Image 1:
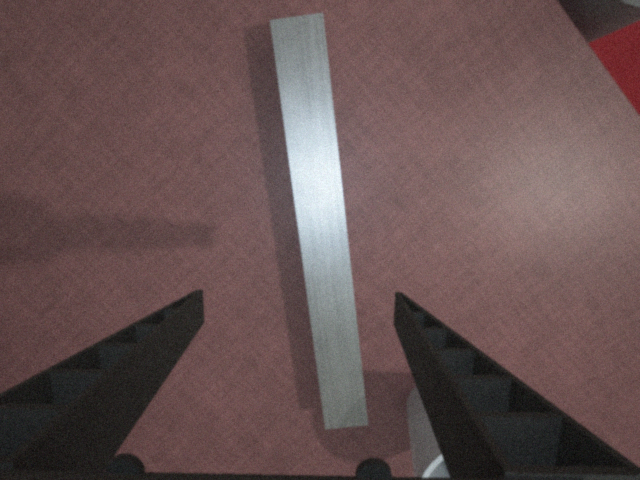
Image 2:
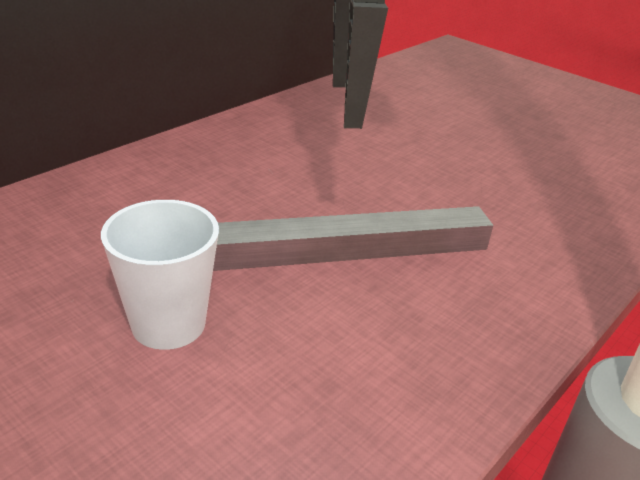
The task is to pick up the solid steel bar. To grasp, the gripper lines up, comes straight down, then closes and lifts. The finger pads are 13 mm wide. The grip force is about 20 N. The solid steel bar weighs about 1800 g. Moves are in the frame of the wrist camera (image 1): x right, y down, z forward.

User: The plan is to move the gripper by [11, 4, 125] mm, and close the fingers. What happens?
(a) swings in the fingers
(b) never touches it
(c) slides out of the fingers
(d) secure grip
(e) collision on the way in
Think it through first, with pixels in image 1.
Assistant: Open fingertips: [271, 281] and [375, 283]
Their height above the table: 11 mm
Way in: clear.
The fingers overlap it by 16 mm from their tips.
Width at the pads: 33 mm
Once gripped, the pads press on it about 5° from head-on.
Weight: about 1800 g
Center of mass: [324, 239], 32 mm horizontally from the middle of where it's gripped
That's more twist than the pads can resist.
Answer: a
